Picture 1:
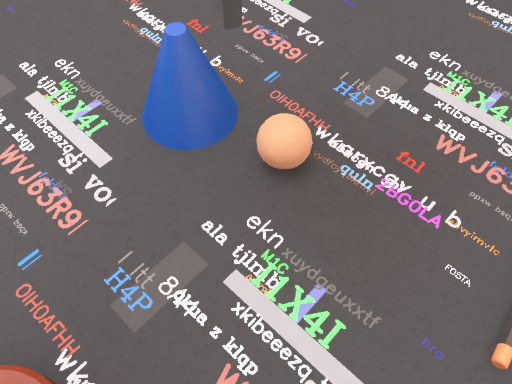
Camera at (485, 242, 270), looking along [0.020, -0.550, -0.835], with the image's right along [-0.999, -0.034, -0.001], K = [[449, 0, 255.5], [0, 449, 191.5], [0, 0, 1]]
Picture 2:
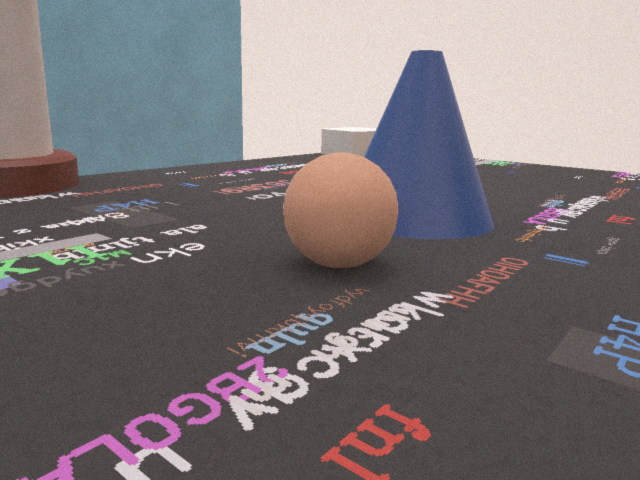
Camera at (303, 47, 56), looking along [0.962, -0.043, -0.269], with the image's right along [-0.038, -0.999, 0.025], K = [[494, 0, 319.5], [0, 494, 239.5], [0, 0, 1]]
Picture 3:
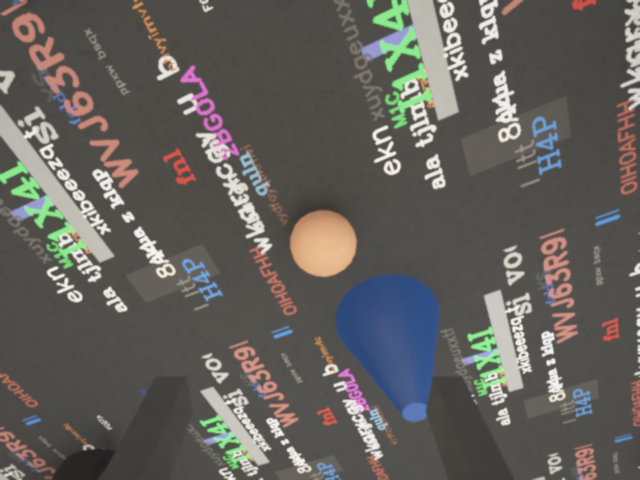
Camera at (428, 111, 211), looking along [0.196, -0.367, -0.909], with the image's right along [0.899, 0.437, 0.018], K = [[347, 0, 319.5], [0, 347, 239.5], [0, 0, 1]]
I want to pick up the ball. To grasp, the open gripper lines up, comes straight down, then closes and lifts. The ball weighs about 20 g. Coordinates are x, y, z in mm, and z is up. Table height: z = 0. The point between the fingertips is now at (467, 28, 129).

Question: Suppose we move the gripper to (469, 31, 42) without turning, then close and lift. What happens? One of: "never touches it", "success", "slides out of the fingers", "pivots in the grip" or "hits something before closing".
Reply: never touches it

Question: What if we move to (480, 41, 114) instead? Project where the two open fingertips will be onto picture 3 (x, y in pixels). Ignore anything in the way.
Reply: (250, 344) and (465, 345)

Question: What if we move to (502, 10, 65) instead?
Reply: (284, 335) and (429, 336)

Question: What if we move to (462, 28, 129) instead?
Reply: (175, 387) and (415, 387)

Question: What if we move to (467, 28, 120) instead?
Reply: (199, 371) and (420, 371)

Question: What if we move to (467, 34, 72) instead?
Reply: (234, 283) and (398, 284)

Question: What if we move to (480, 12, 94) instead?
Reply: (234, 359) and (409, 359)

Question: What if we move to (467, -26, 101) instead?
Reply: (174, 420) and (345, 420)
